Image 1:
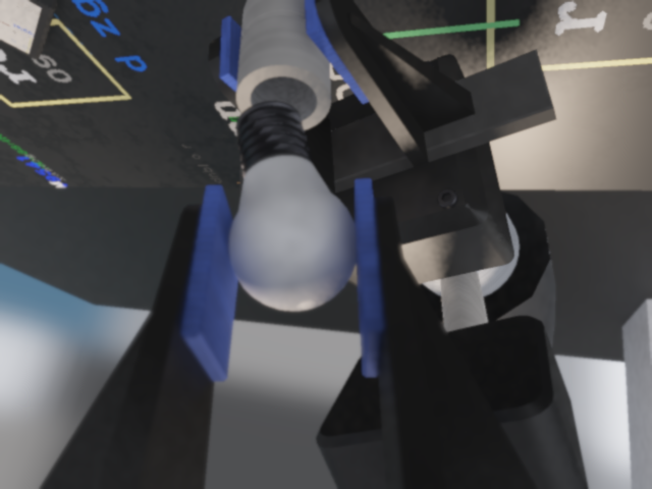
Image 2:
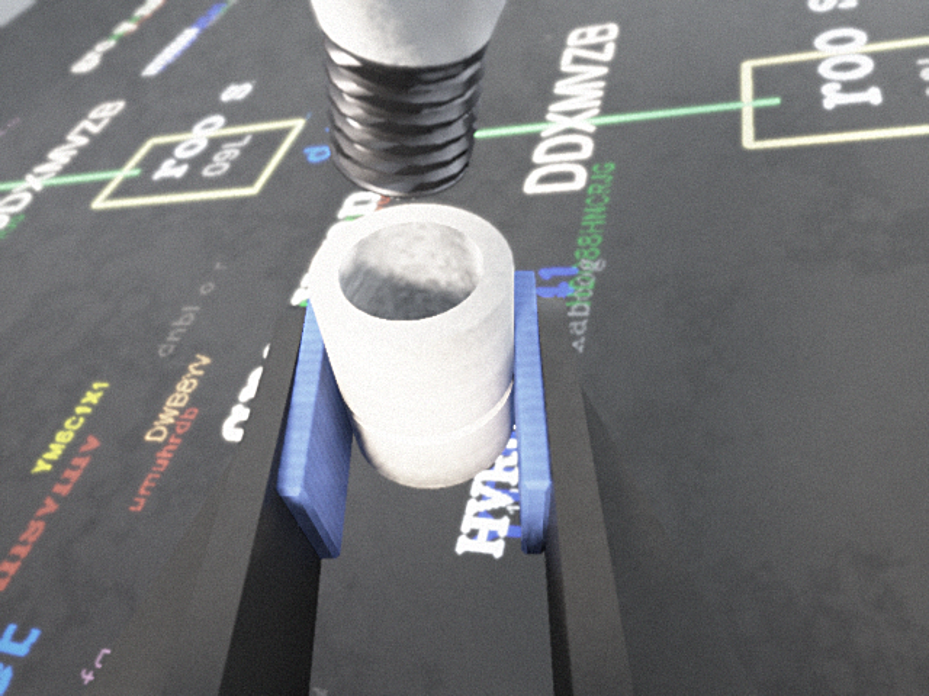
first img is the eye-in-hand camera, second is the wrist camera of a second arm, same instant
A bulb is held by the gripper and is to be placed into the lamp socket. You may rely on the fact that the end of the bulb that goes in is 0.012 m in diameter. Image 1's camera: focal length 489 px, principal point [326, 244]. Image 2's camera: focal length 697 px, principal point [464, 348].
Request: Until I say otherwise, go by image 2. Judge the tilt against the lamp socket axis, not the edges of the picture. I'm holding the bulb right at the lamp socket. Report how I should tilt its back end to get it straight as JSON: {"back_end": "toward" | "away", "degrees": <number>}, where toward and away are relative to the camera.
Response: {"back_end": "away", "degrees": 7}
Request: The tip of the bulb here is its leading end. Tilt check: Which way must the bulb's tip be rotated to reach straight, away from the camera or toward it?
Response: The tip must be rotated 7° toward the camera.
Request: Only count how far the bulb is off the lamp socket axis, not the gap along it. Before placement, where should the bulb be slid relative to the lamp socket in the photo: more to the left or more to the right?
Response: It should be slid more to the left.
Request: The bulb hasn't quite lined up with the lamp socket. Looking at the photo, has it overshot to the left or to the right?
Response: It has overshot to the right.
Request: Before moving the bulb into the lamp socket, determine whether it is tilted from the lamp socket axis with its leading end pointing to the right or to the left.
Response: left
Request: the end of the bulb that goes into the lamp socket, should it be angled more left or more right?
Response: right
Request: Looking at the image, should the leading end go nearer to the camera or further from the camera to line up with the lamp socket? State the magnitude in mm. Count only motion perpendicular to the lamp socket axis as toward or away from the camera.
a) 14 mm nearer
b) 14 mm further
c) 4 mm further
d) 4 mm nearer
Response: d
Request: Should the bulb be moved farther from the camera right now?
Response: No
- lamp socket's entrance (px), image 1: [283, 101]
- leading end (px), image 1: [268, 123]
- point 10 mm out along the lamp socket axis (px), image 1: [282, 143]
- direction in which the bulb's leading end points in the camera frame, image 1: [-0.21, -0.87, 0.44]
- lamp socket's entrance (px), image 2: [410, 268]
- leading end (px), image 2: [401, 153]
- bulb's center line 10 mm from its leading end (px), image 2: [405, 41]
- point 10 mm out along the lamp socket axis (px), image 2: [395, 172]
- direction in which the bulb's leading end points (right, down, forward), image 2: [-0.10, 0.57, 0.82]
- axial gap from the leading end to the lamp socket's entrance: 9 mm
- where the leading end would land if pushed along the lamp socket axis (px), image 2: [413, 234]
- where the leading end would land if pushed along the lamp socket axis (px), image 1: [270, 86]
